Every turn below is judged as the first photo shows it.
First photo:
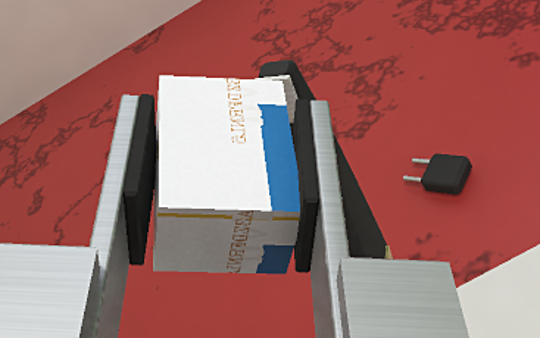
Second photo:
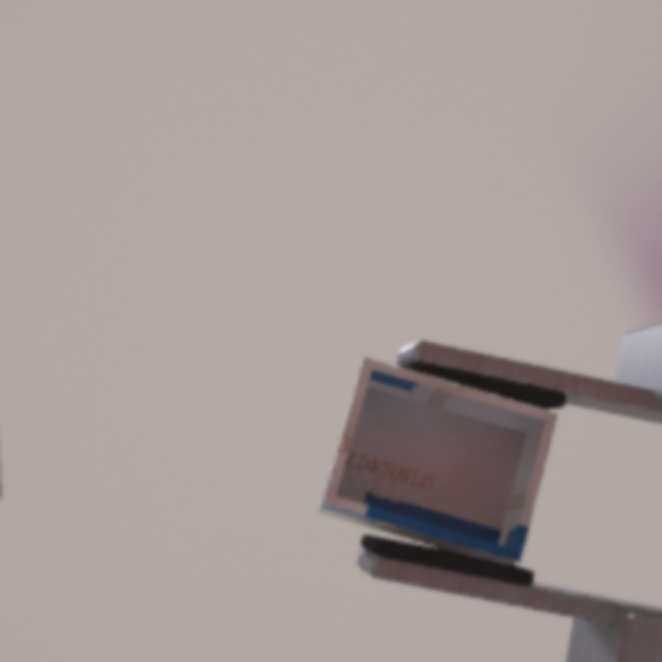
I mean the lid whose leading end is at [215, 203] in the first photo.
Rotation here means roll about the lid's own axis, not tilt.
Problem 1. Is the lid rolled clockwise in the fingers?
no
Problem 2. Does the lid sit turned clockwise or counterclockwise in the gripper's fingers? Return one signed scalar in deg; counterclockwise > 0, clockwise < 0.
5
